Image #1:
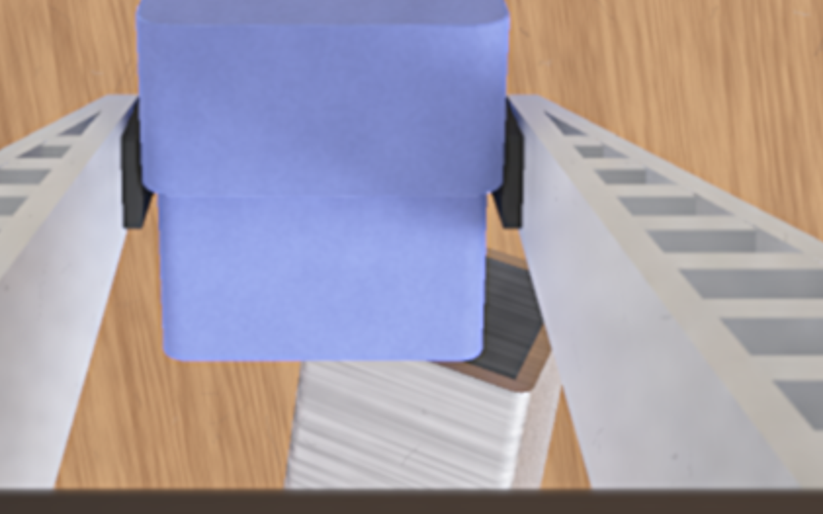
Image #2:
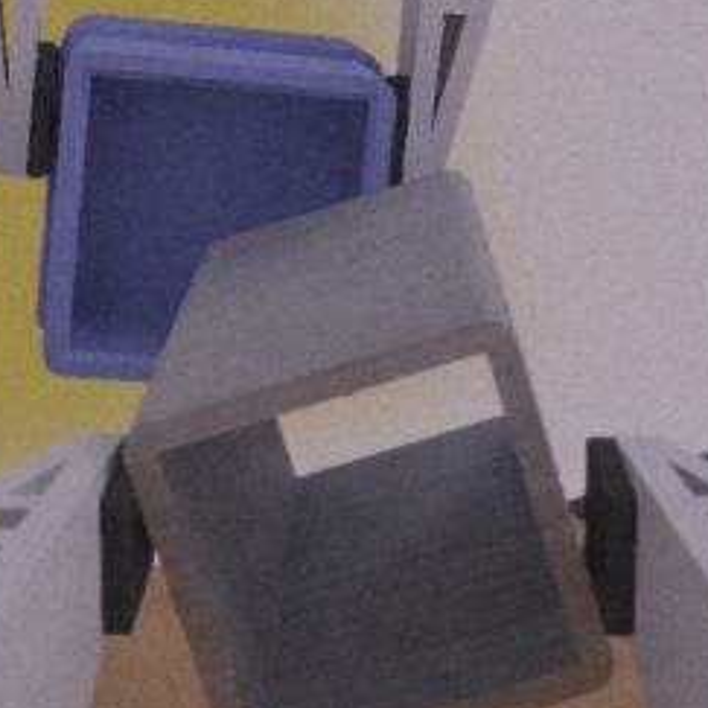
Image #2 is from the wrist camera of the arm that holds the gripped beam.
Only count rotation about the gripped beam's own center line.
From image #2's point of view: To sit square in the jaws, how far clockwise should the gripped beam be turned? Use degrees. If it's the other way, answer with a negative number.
+18

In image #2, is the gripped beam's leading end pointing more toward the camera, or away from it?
away

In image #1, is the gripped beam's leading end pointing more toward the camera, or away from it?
toward

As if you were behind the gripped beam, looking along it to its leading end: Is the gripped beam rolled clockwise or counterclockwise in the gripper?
counterclockwise
